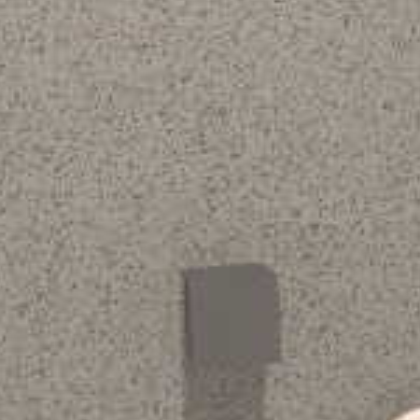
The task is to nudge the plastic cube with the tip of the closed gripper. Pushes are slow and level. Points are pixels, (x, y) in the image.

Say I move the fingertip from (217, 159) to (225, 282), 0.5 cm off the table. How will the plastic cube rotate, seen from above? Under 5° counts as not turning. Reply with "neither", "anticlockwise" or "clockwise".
neither
